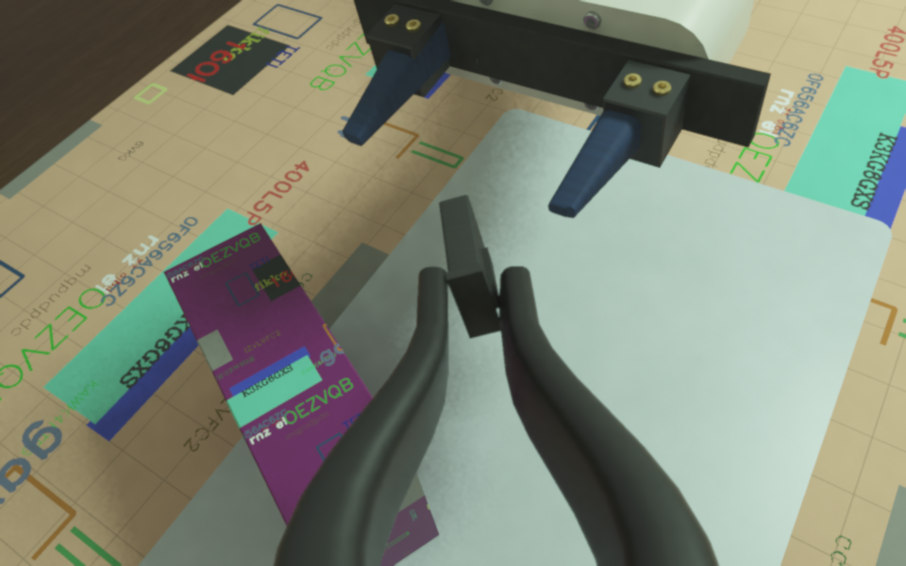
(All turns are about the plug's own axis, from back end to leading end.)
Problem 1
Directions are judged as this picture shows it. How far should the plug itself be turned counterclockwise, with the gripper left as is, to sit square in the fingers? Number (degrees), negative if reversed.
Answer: -15

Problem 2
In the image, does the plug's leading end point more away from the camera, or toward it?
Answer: away

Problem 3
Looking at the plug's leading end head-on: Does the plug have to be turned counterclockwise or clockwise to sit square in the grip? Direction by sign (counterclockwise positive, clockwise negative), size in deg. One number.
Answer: 15
